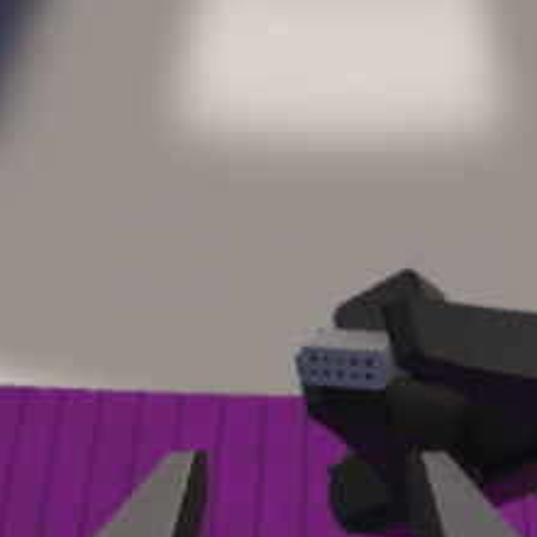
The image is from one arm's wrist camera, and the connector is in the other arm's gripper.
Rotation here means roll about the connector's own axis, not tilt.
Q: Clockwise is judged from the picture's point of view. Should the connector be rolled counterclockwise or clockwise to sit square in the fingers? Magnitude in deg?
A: 32° counterclockwise
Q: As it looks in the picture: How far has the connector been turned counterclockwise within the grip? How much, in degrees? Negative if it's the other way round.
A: -32
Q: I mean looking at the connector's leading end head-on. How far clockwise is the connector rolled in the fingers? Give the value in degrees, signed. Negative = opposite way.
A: 32
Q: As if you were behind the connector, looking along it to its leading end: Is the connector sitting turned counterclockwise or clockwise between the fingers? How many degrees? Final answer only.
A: 32° counterclockwise
